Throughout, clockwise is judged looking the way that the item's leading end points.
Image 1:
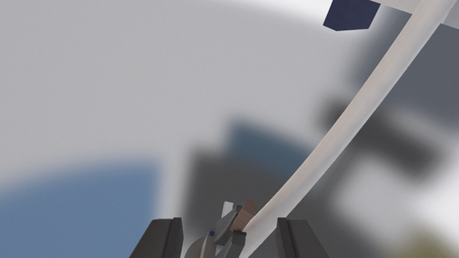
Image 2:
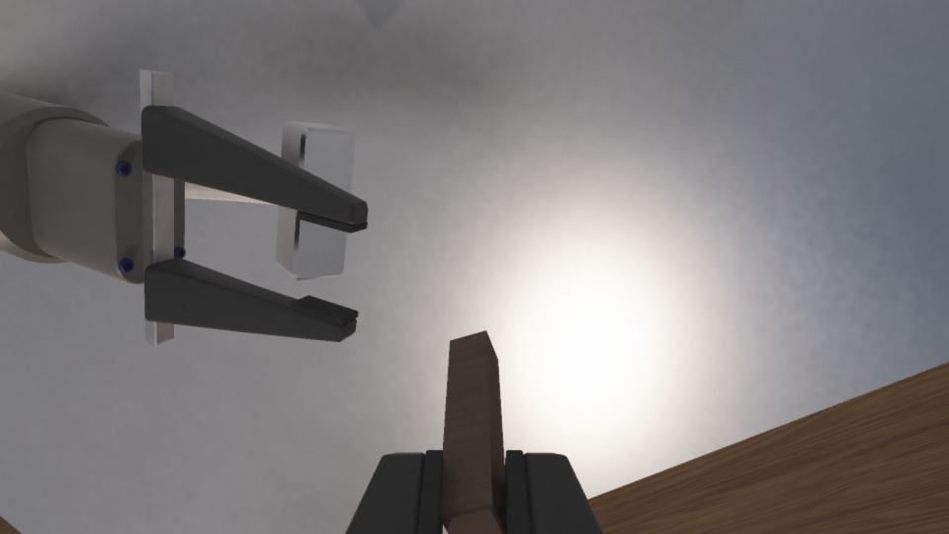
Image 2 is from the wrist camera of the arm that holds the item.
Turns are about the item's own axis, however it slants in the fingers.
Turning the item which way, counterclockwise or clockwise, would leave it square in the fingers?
Clockwise
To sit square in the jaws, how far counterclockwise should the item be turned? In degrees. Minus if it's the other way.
-19
